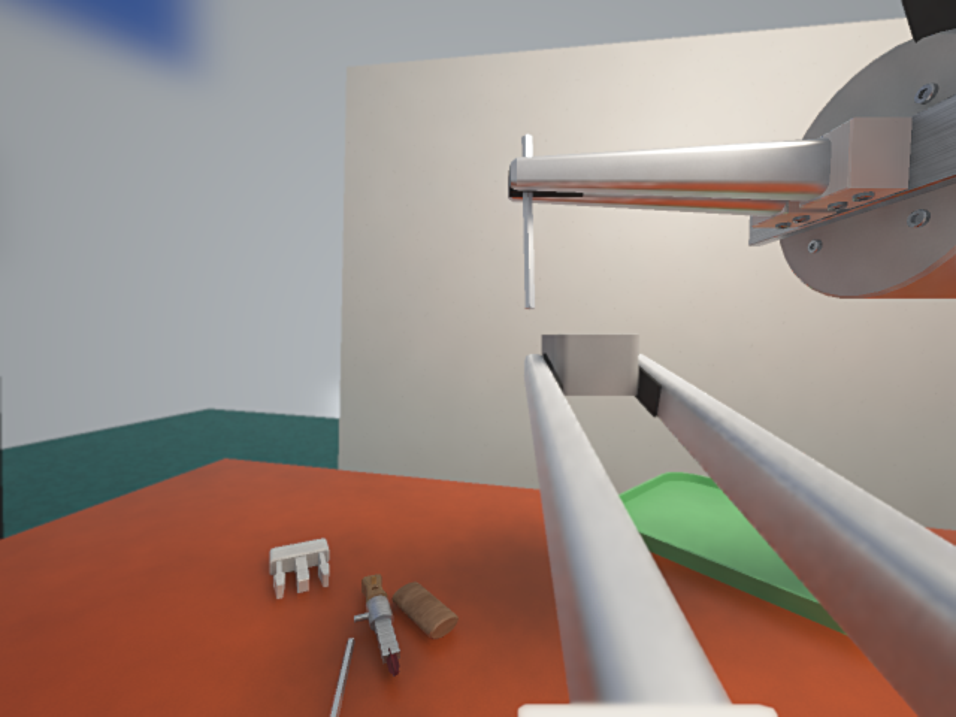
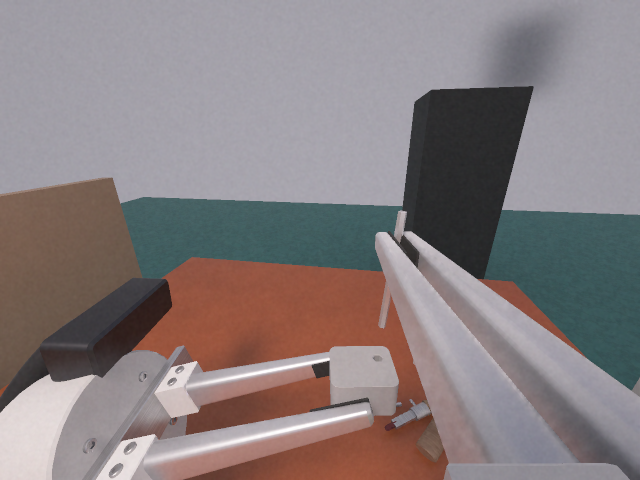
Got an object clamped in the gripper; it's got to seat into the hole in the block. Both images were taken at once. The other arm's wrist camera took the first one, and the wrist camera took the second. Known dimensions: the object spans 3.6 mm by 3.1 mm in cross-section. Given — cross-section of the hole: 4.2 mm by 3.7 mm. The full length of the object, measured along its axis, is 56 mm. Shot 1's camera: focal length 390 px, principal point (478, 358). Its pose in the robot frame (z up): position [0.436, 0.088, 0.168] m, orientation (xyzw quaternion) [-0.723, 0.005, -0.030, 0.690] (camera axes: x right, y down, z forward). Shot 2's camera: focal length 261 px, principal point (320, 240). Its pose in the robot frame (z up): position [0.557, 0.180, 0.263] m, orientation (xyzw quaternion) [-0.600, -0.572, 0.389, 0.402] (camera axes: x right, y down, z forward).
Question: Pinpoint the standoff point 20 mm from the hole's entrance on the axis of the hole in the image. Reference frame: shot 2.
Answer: (380, 320)
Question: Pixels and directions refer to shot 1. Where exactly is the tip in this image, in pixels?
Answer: (529, 308)
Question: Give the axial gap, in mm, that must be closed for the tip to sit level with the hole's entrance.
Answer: 8.3 mm
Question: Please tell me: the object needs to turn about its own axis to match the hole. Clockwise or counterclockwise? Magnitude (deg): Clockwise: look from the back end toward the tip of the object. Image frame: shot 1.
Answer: Unclear from this view: probably between 2° counterclockwise and 32° counterclockwise. I'd look again from closer, or from another side.
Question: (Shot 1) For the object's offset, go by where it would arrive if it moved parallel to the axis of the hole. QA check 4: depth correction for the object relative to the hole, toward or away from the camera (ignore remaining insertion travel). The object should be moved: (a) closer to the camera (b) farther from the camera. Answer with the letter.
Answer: a
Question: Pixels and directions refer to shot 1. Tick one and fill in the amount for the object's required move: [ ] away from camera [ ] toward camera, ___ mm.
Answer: Toward camera, 1.6 mm
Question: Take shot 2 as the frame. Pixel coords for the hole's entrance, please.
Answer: (377, 357)
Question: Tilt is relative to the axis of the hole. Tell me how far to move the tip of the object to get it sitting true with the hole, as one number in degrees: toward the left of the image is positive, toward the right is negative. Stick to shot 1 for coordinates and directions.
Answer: 2°
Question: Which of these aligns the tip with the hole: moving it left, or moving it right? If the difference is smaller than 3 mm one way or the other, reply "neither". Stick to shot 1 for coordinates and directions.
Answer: Right
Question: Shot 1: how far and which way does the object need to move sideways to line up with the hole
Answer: 11.5 mm right
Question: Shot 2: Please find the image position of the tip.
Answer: (381, 326)
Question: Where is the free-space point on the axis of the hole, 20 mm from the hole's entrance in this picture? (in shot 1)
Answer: (567, 269)
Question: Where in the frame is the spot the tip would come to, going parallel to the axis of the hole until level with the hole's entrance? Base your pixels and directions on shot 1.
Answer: (529, 334)
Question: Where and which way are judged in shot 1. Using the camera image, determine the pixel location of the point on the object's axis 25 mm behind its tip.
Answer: (528, 231)
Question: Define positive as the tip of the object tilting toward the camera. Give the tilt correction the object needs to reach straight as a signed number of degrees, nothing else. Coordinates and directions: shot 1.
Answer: -5
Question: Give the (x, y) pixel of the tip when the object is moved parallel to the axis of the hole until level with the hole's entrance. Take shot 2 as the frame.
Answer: (380, 340)
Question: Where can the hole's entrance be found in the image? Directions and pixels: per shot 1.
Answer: (566, 334)
